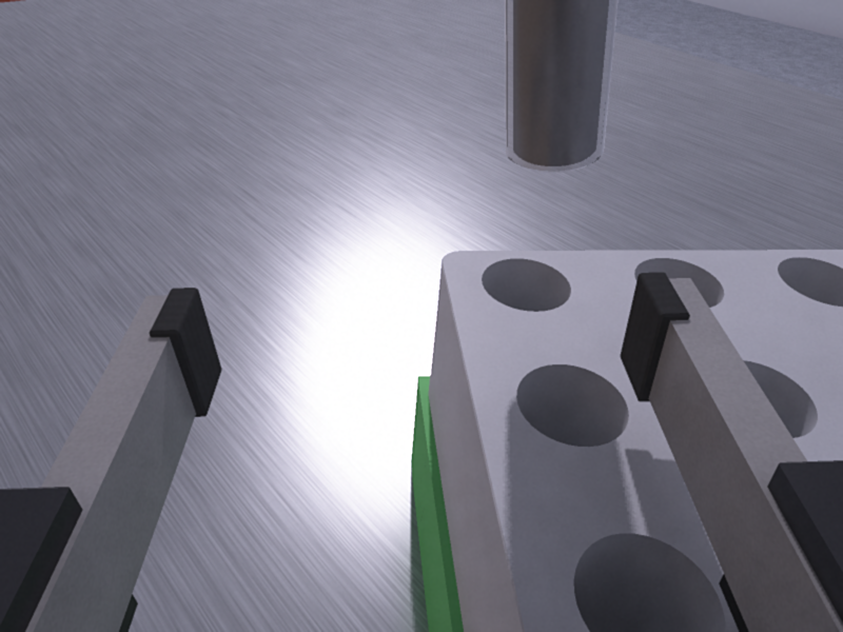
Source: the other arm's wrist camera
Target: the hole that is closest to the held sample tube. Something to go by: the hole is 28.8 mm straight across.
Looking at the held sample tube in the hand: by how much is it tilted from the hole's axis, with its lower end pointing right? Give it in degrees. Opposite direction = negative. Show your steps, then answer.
Lower end at (553, 153)
30 mm back along its center line: (559, 35)
If it were straight, that would be at (578, 36)
The difference has a component of 19.1 px left
At about 4.22 px/mm, that's 19.1 / 4.22 = 4.5 mm
Its rear end leans asin(4.5 / 30) = 9° that way, so its lower end points right
Answer: 9

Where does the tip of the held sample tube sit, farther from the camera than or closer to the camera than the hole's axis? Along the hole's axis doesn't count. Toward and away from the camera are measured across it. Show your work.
Lower end at (553, 153), hole at (526, 283)
Gap along the axis ≈ 46.6 mm
Pushed straight in, it lands at (525, 291)
Its miss has a component of 8.1 px closer to the camera
Scale that way ≈ 1.81 px/mm
Offset = 8.1 / 1.81 = 4.5 mm
Answer: Closer

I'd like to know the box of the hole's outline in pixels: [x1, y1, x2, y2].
[481, 258, 570, 311]

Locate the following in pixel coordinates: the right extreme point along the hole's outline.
(570, 292)

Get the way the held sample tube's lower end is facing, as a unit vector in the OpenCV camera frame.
[0.09, 0.79, 0.61]

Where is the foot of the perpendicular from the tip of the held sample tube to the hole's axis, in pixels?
(554, 146)
